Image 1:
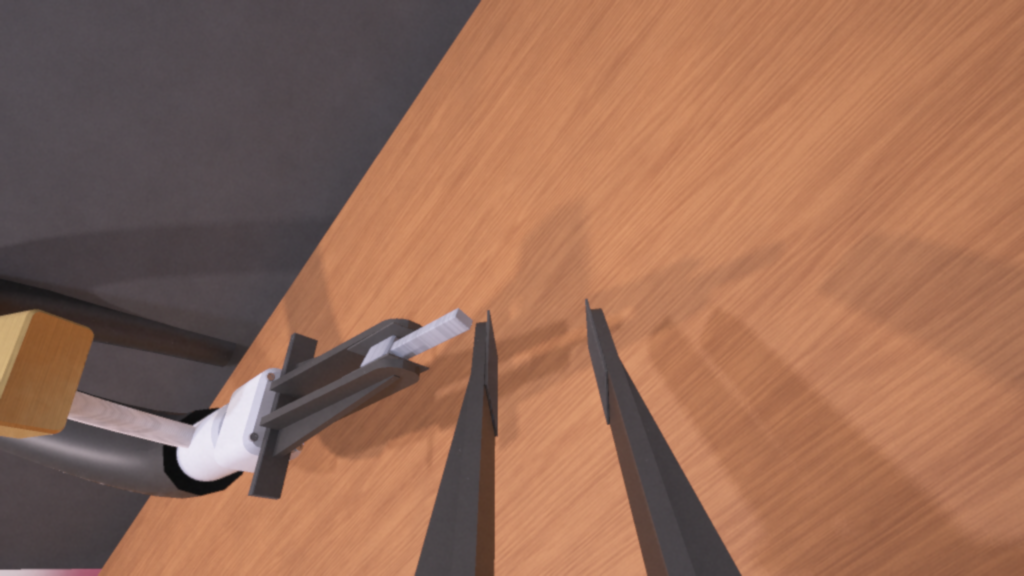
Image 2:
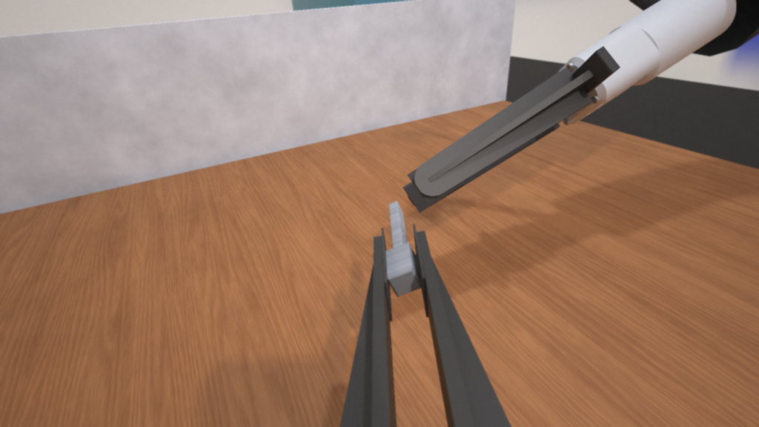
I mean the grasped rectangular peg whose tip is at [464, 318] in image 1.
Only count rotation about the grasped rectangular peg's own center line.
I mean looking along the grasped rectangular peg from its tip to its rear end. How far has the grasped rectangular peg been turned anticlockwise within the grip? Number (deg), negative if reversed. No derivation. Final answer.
-18
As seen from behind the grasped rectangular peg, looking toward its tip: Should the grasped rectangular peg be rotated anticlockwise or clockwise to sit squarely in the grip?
clockwise
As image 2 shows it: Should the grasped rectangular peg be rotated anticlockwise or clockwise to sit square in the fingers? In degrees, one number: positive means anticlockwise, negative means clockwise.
-18
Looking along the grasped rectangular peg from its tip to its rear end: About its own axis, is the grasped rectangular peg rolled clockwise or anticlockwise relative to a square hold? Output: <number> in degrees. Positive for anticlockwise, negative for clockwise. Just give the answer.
-18
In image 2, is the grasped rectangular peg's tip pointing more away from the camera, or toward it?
away
